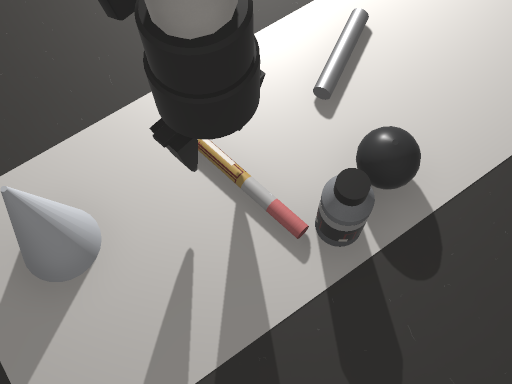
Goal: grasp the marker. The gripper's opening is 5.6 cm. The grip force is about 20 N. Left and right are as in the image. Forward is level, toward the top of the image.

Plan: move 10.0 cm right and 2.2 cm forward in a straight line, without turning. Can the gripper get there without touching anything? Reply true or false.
true
